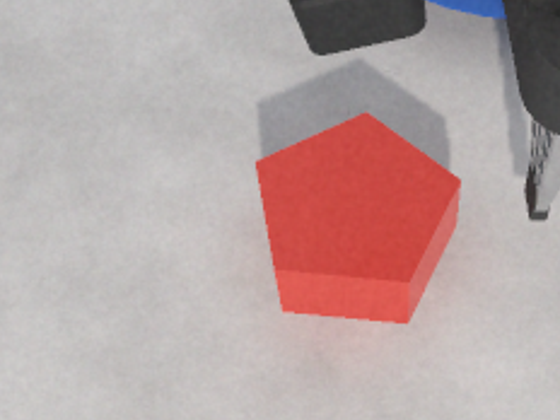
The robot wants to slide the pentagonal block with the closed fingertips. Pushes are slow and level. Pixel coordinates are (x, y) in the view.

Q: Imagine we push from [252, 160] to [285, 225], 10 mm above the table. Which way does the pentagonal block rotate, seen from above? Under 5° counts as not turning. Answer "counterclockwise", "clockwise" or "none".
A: counterclockwise
